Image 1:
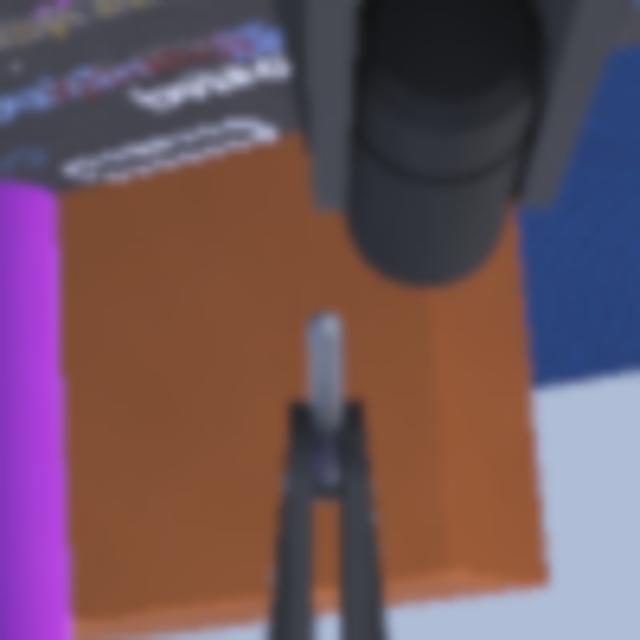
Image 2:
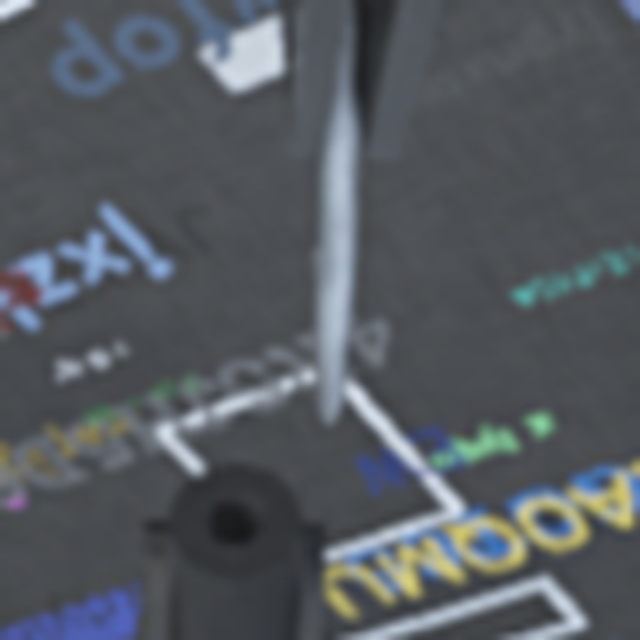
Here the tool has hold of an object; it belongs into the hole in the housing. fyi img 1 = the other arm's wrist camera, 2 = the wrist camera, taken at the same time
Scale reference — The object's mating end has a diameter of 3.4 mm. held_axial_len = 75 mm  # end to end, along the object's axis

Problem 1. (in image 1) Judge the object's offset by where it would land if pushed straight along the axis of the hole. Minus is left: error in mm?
-8.8 mm

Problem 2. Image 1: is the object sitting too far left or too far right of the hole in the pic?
too far left

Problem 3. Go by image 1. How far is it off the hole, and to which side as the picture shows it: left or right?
8.8 mm to the left

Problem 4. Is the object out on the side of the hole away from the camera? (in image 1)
No

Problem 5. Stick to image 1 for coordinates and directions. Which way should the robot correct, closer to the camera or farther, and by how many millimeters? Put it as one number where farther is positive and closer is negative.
+3.7 mm
